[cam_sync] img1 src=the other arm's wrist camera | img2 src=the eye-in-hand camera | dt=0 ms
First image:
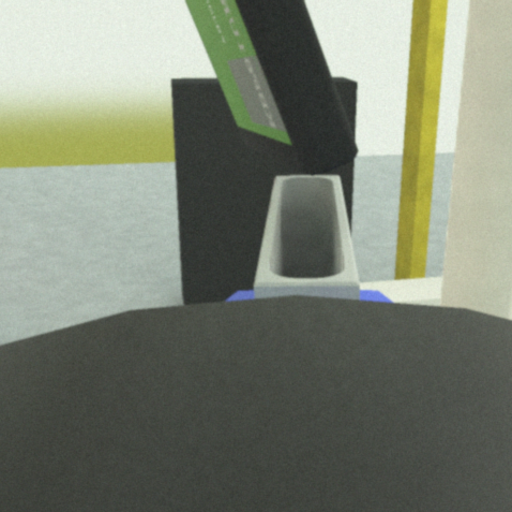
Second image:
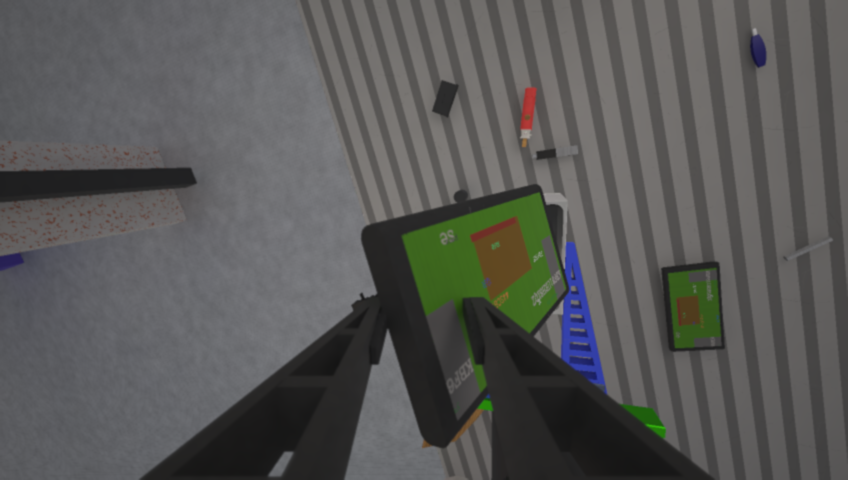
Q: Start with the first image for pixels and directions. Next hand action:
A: Swing the grasped part's rear end 20.6° right, pivoting on its tip. Turn it 16.8° clockwise, as seen from its rear end. Shift the grasped part 2.4 mm right and 12.1 mm closer to the camera. Then guide it straight in.
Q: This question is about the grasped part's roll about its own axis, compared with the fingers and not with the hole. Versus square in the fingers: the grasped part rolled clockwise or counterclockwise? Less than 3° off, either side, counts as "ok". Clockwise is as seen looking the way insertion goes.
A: counterclockwise
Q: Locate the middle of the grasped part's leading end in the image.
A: (292, 149)
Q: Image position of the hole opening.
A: (307, 215)
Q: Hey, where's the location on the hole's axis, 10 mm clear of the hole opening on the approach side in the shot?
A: (306, 157)
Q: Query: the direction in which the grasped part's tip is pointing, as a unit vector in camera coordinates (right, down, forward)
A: [0.36, 0.87, 0.33]
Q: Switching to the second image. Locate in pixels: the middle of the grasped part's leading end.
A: (546, 240)
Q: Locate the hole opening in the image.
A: (550, 259)
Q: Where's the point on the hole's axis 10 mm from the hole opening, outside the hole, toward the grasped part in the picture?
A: (552, 265)
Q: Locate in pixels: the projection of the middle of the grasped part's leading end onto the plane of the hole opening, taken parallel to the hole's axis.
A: (545, 236)
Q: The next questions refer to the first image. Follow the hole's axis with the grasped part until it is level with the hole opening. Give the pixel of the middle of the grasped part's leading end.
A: (293, 197)
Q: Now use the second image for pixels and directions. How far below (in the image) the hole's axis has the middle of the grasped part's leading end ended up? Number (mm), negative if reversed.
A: -11.9
